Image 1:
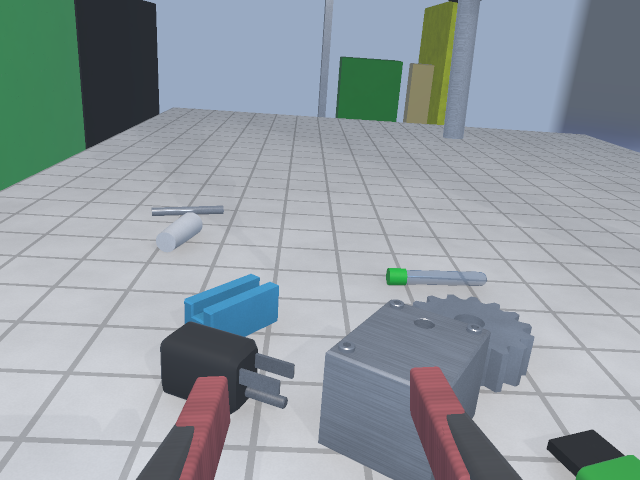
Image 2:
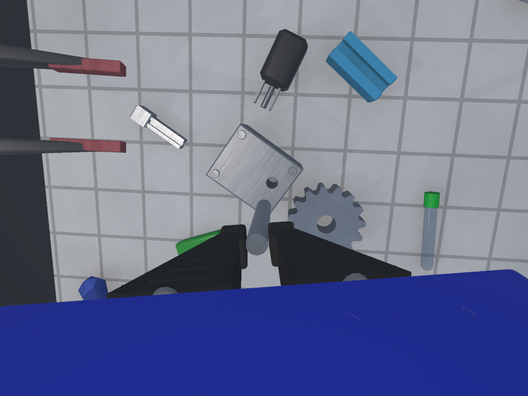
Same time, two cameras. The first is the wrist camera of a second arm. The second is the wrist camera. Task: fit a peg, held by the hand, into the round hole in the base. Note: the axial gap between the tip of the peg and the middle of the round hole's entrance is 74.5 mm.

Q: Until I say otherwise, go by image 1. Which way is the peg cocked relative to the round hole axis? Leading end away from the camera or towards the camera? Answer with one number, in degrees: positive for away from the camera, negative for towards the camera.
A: -1
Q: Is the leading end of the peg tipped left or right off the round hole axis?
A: Right
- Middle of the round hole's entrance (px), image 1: (424, 323)
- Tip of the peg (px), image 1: (452, 137)
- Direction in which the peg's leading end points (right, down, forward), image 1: [-0.04, 0.95, 0.31]
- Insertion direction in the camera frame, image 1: [-0.07, 0.94, 0.34]
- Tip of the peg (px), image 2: (263, 206)
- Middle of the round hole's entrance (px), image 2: (272, 182)
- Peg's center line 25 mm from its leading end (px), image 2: (261, 218)
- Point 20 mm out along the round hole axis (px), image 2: (270, 187)
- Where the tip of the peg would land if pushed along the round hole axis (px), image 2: (271, 183)
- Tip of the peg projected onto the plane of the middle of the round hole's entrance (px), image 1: (424, 324)
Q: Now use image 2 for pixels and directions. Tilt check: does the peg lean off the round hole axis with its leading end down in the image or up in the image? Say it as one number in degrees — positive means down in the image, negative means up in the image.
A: 1
